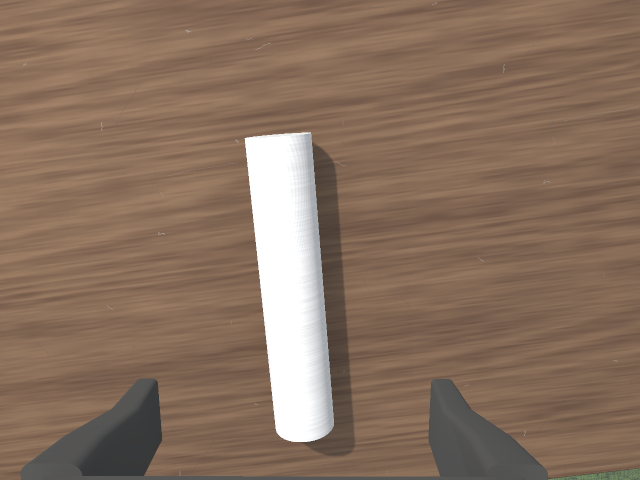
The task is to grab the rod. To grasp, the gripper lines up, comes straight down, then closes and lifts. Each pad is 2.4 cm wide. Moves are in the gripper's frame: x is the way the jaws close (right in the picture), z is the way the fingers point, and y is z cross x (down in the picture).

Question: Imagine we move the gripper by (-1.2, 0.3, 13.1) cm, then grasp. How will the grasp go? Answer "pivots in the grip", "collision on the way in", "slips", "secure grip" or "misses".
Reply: slips

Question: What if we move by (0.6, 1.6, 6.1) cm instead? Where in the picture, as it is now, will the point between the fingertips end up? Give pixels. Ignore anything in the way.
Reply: (315, 370)

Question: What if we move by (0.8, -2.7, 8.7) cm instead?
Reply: (321, 261)

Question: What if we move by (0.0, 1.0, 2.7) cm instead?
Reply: (298, 397)
